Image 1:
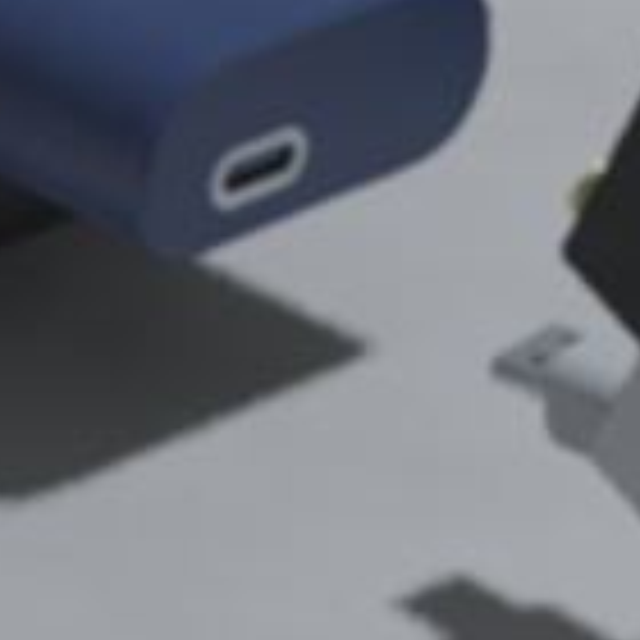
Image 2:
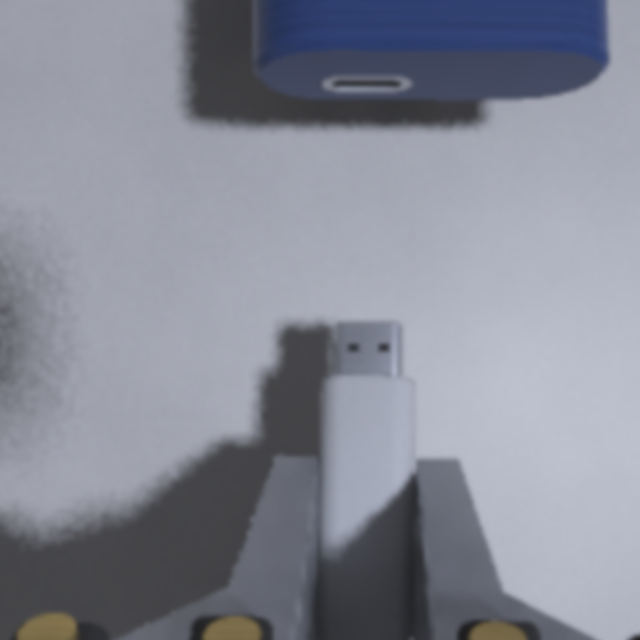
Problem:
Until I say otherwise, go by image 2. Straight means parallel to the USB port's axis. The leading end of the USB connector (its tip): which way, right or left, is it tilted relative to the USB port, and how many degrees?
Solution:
Right, 1.9°
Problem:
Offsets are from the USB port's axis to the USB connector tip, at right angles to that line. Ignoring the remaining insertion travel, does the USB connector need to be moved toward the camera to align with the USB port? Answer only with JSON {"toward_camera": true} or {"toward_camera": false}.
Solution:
{"toward_camera": true}
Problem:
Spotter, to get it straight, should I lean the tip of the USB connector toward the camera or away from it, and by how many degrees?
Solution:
Toward the camera, 4.9°
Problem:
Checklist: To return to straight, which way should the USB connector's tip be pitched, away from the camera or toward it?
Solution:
The tip should be pitched 4.9° toward the camera.
